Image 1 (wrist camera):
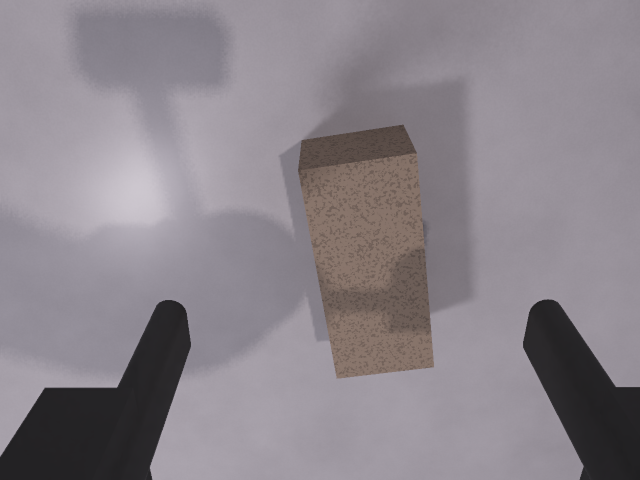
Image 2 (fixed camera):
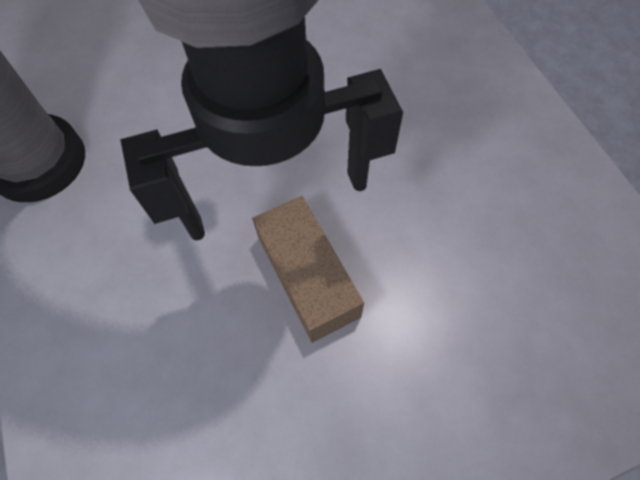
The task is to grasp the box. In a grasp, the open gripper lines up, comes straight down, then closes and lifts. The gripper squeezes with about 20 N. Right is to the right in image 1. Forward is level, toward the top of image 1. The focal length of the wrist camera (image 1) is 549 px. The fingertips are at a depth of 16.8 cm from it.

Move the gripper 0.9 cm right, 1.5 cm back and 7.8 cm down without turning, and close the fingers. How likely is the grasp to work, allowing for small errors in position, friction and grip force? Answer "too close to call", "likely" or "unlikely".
too close to call
